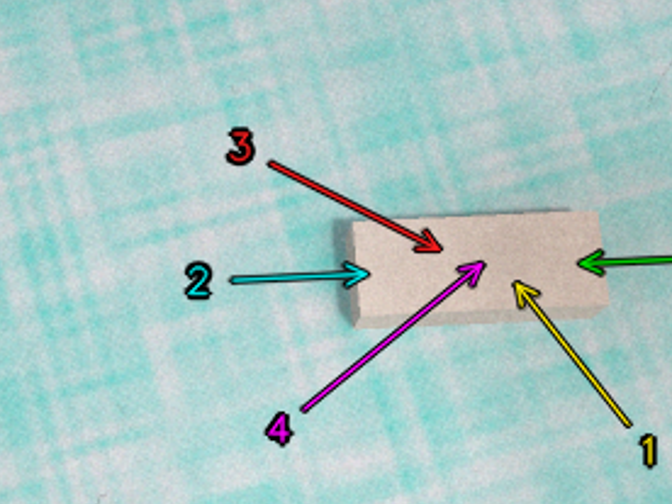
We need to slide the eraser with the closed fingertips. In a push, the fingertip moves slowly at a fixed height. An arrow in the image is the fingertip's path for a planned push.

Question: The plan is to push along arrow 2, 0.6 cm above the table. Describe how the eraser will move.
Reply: It slides along with almost no turn.
